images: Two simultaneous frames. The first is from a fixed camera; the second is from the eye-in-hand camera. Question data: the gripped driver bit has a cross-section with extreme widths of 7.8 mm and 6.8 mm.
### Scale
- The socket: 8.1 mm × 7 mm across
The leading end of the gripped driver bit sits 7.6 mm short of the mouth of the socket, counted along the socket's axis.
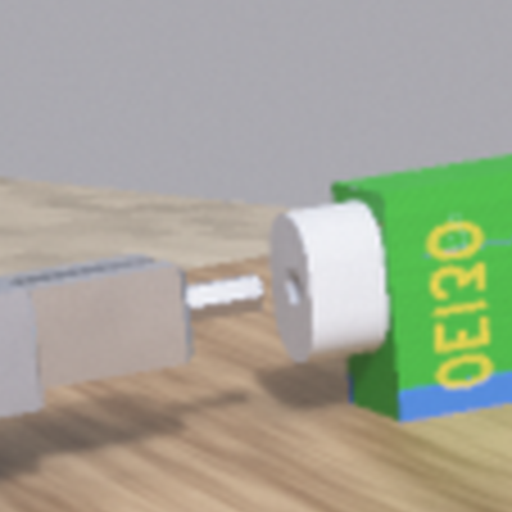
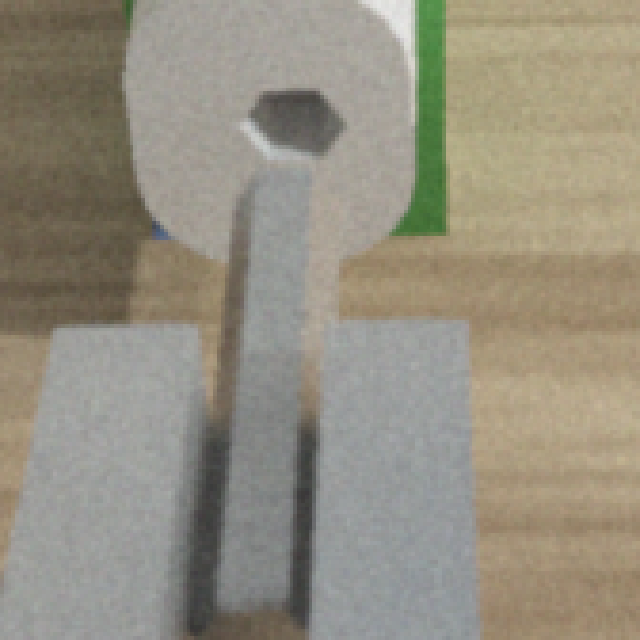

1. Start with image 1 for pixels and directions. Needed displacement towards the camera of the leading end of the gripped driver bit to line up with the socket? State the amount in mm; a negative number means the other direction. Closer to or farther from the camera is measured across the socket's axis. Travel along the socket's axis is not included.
0.0

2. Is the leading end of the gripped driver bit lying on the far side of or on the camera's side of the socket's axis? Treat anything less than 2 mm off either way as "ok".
ok
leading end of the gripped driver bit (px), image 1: (258, 292)
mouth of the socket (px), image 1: (293, 286)
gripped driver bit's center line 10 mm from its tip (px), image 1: (210, 300)
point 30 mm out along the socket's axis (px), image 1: (151, 310)
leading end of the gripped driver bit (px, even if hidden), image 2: (288, 197)
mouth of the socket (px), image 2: (293, 125)
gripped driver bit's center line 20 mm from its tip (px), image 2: (271, 431)
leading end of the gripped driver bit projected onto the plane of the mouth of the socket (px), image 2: (293, 124)
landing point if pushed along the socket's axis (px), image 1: (293, 286)

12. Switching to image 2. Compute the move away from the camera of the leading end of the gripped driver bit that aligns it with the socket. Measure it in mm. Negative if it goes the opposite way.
0.1

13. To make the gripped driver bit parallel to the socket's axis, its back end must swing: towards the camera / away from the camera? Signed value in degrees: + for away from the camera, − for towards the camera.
0
